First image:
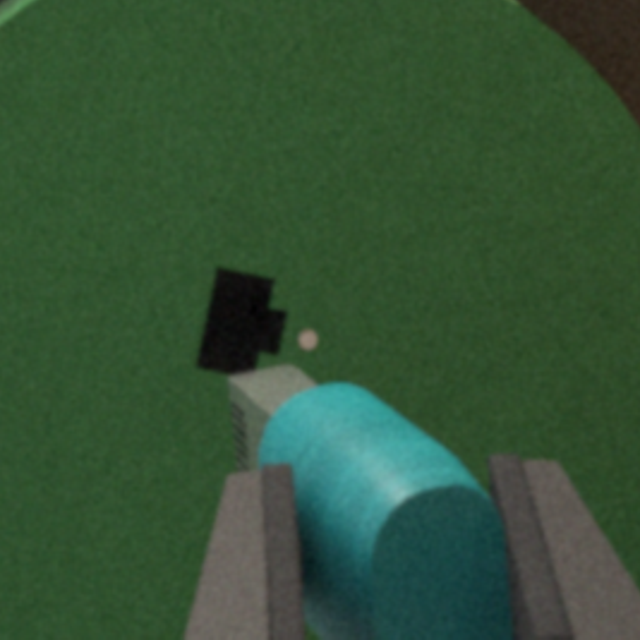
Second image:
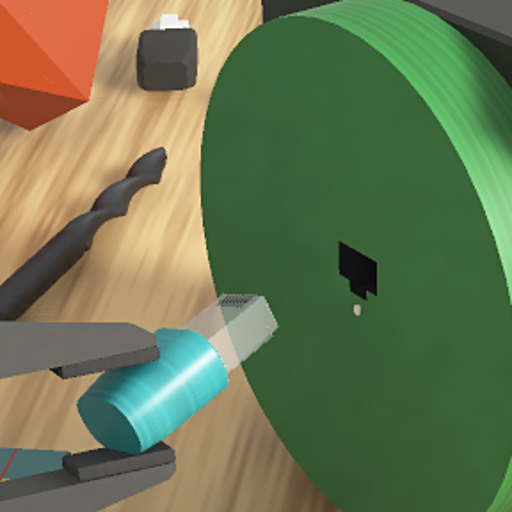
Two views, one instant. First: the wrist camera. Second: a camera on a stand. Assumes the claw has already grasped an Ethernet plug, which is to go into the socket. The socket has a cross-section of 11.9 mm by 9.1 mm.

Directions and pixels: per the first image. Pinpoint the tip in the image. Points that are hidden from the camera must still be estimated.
(264, 431)
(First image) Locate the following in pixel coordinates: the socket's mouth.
(235, 323)
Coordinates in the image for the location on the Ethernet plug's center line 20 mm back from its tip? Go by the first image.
(352, 514)
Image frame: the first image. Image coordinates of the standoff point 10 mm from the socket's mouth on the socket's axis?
(241, 364)
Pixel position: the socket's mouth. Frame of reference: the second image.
(357, 268)
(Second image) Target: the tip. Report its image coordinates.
(251, 309)
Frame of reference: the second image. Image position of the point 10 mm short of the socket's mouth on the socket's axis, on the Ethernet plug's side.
(311, 283)
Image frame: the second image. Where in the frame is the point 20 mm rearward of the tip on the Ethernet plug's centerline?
(173, 373)
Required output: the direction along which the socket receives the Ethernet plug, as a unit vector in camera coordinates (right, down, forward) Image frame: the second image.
[0.87, -0.28, 0.39]
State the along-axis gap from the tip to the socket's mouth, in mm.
22.5
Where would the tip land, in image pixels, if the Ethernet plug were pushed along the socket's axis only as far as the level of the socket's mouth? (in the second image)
(356, 275)
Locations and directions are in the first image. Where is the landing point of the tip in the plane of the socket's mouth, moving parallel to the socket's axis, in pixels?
(247, 329)
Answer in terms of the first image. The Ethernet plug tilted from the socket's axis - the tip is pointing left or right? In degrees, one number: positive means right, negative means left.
-18
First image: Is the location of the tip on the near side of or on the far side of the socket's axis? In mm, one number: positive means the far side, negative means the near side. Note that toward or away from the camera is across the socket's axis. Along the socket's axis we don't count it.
0.9
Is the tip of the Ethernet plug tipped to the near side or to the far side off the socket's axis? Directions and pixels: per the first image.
Far side
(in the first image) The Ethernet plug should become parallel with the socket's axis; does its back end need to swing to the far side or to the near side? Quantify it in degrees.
6 degrees to the far side
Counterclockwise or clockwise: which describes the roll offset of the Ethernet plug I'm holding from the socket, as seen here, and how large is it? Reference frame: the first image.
Counterclockwise, 17°.
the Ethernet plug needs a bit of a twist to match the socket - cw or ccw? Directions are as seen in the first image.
cw
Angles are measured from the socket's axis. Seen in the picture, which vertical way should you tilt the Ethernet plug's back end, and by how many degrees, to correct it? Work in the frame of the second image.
Up, 19°
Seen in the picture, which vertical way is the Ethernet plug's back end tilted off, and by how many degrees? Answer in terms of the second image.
Down, 19°
